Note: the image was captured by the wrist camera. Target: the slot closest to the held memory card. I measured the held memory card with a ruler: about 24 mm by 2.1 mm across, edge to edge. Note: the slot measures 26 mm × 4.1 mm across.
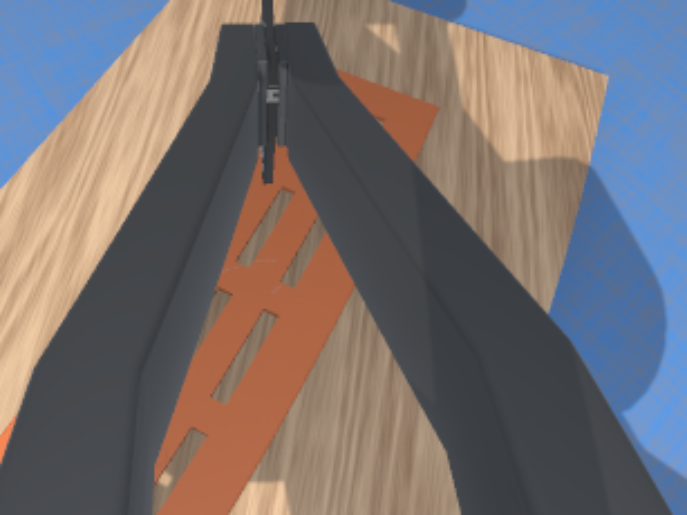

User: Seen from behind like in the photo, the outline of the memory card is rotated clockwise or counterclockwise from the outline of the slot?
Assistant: counterclockwise
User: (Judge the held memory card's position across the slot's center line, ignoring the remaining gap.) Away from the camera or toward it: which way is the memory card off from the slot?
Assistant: away
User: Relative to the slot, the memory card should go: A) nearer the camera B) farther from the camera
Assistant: A
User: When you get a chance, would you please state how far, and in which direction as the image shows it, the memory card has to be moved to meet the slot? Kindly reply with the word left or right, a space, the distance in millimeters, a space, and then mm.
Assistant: right 1.4 mm
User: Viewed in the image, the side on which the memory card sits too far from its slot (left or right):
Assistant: Left
